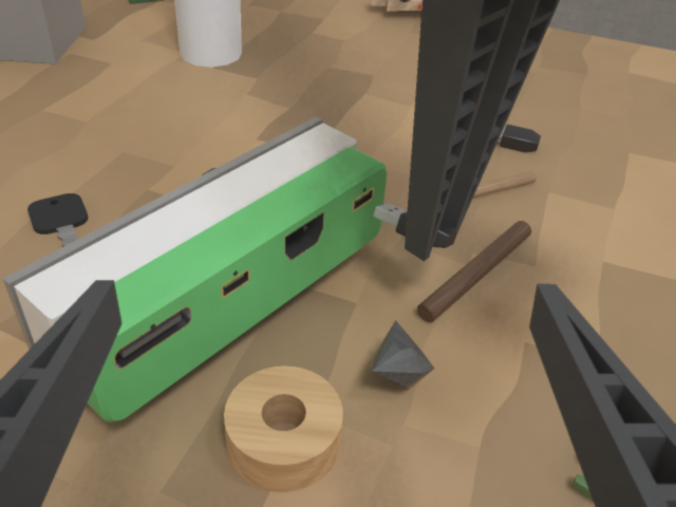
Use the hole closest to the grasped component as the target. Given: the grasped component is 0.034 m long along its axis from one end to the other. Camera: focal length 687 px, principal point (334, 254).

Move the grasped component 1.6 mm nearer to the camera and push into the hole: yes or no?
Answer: No. That move goes the wrong way. Tilt the grasped component's tail end 5.2° toward the bottom of the picture and 4.6° nearer to the camera, pivoting on its tip. Turn it 22.8° anticlockwise, as seen from its tail end. Shift the grasped component 1.6 mm further from the camera. Then push it straight in.
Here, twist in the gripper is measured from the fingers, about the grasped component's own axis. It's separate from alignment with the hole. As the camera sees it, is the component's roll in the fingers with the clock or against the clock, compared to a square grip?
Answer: with the clock
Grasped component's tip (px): (380, 209)
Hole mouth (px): (363, 199)
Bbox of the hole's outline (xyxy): [353, 189, 372, 210]
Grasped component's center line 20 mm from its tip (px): (421, 227)
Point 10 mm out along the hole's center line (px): (381, 209)
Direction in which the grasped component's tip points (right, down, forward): [-0.82, -0.39, 0.41]
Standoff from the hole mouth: 10.6 mm
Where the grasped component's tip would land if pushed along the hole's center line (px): (361, 199)
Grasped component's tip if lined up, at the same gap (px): (382, 210)
